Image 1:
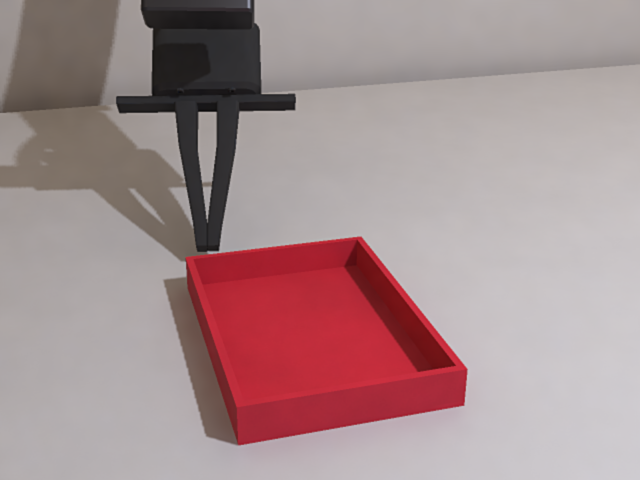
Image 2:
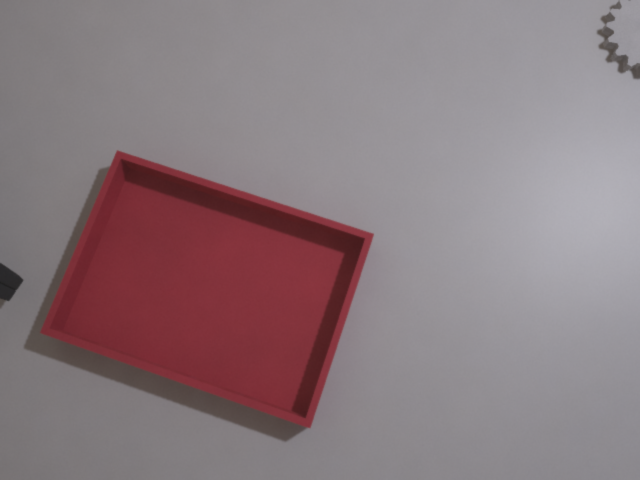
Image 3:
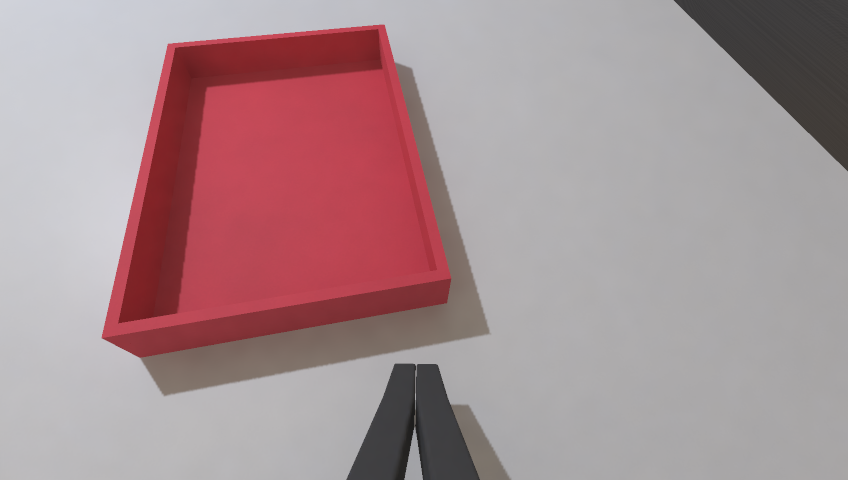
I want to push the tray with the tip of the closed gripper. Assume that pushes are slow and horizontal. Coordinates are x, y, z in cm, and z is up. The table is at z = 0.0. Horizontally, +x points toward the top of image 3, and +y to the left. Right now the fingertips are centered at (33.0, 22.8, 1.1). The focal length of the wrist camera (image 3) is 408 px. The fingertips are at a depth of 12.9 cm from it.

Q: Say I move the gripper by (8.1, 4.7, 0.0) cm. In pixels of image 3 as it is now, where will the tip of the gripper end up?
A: (305, 181)

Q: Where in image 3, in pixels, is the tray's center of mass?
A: (290, 162)

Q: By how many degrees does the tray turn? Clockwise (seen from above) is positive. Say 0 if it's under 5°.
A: 0

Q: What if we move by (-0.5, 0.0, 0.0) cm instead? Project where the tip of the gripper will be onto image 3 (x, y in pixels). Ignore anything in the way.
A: (415, 397)

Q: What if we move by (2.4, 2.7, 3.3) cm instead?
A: (321, 261)
